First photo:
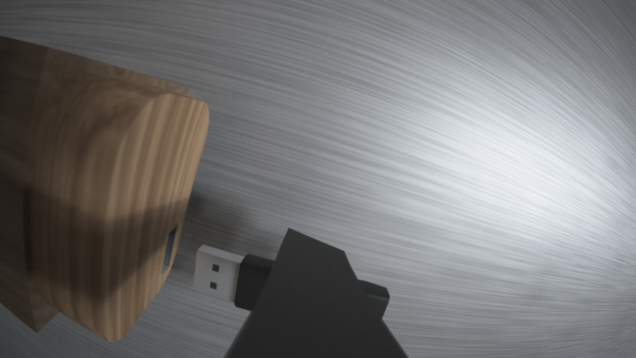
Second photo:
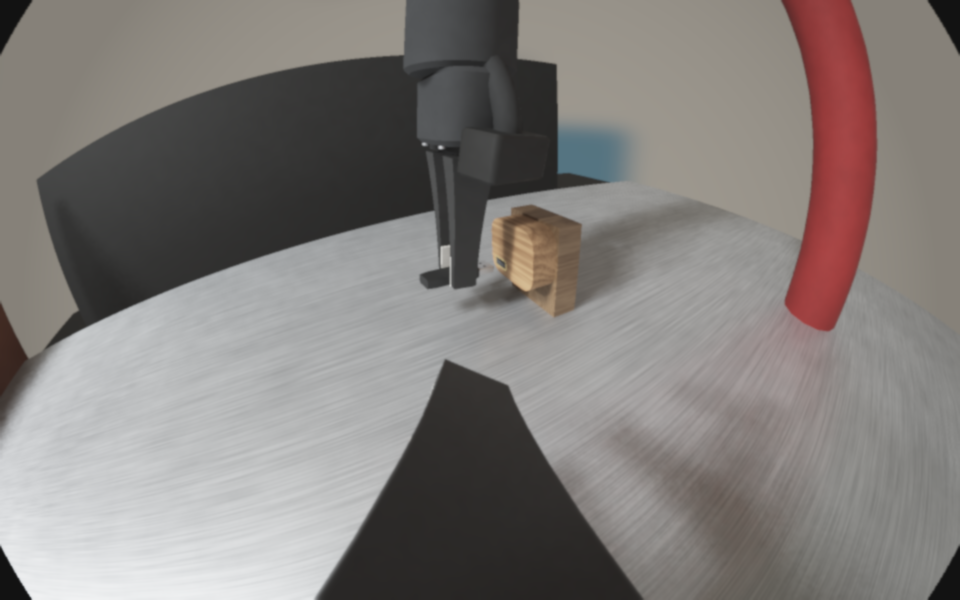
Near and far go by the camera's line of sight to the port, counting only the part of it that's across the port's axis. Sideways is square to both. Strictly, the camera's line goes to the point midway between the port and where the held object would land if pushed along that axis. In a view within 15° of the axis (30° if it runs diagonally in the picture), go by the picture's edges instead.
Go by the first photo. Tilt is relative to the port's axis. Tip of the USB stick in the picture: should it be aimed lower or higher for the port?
higher
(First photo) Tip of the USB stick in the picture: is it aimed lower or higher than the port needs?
lower
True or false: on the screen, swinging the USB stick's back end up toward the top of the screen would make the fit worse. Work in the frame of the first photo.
True
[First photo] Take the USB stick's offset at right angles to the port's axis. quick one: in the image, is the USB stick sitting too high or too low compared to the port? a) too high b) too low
b
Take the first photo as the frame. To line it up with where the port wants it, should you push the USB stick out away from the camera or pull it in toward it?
Pull in
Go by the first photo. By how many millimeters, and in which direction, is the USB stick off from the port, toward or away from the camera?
2.2 mm away from the camera
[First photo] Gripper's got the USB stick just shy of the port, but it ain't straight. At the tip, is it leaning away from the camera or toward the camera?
Away
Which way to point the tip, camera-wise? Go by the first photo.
Toward the camera.
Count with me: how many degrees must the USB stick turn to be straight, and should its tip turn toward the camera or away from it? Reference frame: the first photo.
8 degrees, toward the camera.
